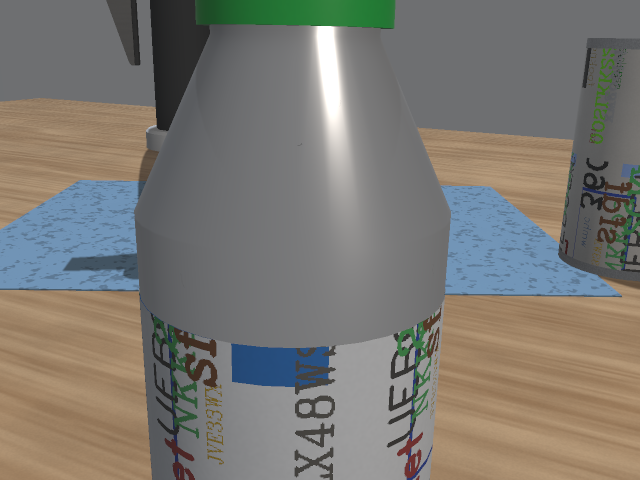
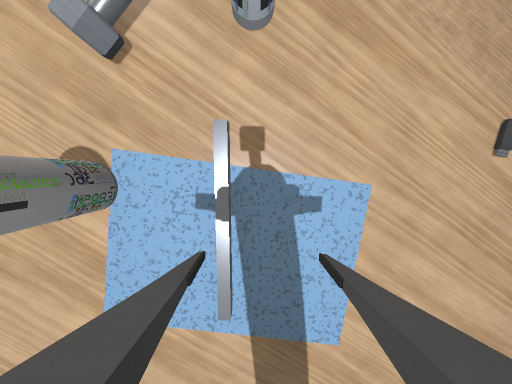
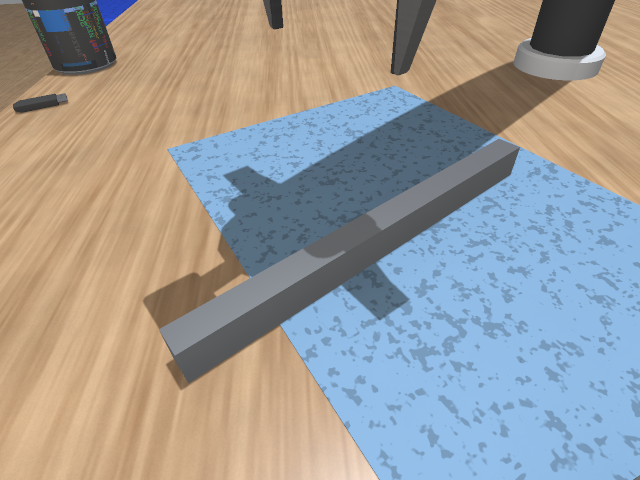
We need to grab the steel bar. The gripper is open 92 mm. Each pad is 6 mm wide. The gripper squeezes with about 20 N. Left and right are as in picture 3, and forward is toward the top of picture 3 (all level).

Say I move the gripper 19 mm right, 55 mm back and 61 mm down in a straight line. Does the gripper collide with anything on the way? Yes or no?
No
